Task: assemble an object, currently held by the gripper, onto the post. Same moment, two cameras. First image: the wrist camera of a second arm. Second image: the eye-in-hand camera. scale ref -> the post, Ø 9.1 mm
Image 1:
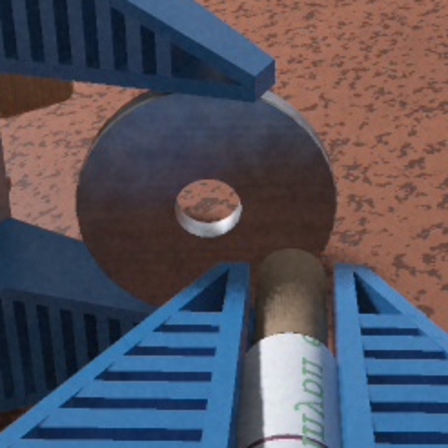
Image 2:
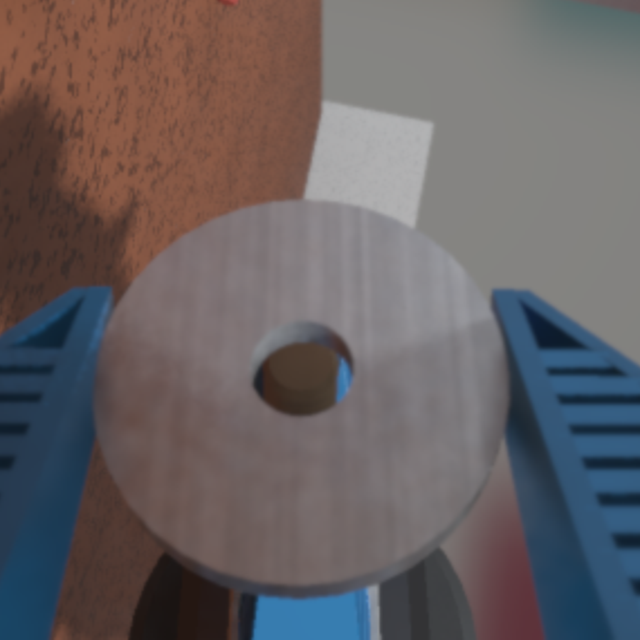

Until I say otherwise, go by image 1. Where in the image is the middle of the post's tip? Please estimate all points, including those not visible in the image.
(291, 273)
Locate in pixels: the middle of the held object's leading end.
(208, 208)
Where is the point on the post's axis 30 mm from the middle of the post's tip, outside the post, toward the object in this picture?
(293, 168)
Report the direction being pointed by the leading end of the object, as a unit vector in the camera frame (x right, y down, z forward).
[0.08, 0.37, -0.93]
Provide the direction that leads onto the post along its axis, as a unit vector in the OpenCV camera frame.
[0.00, 0.39, -0.92]
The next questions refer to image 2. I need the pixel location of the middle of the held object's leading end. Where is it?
(302, 387)
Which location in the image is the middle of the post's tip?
(301, 361)
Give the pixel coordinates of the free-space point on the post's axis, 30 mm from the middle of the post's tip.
(302, 199)
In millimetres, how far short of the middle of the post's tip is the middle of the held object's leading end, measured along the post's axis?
16.3 mm
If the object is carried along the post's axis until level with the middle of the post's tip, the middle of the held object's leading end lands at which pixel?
(301, 463)
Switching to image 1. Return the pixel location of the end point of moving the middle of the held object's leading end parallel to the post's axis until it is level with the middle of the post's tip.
(195, 270)
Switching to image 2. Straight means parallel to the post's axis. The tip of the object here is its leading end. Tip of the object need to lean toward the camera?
Yes
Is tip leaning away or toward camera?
away
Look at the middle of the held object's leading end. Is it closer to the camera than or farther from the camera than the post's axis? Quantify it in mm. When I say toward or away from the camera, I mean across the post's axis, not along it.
Closer, 12.8 mm
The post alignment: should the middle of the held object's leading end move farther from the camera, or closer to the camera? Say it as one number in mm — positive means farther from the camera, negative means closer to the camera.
+12.8
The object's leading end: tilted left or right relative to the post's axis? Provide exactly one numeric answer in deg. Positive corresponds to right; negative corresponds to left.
+1.5
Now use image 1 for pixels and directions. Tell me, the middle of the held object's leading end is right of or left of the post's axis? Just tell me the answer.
Left
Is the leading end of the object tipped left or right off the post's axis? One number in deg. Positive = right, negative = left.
+4.0
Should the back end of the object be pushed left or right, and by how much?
Right, 4.0°
